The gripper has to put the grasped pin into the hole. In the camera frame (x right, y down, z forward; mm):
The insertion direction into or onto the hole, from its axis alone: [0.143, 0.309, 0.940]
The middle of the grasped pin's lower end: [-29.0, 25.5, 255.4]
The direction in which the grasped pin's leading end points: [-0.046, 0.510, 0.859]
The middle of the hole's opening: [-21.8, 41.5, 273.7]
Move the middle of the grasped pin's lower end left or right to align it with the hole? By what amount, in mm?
Right, 3.9 mm

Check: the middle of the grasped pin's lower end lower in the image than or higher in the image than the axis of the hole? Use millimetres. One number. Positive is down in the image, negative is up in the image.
-9.6

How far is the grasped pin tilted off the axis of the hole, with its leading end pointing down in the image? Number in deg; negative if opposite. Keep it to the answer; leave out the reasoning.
13

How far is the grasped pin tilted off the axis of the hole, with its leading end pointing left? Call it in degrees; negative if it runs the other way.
11
